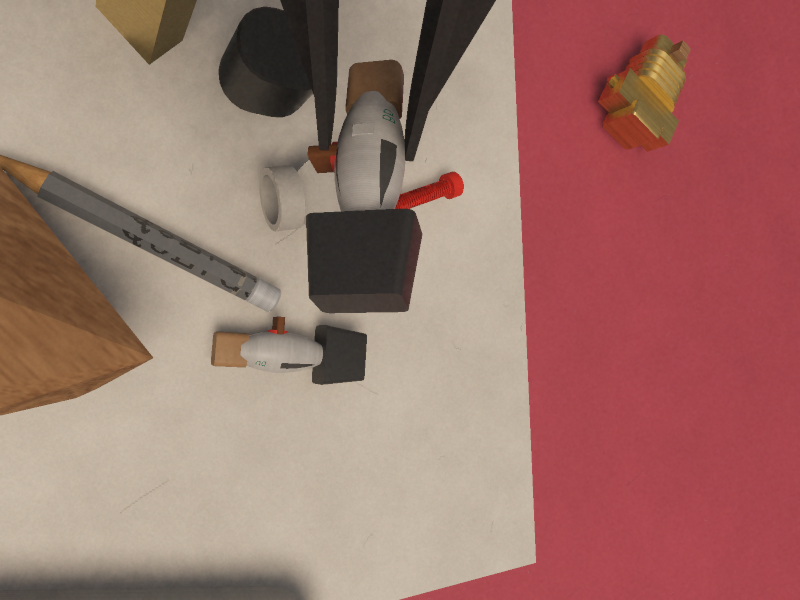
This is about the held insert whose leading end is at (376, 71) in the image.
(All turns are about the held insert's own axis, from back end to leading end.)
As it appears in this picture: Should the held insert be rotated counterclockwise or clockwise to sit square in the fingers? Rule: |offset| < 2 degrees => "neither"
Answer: clockwise

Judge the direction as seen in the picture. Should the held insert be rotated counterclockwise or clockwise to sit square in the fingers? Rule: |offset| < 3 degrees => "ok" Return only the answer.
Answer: clockwise

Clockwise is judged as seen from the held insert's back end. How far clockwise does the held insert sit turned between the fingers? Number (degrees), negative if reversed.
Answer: -17
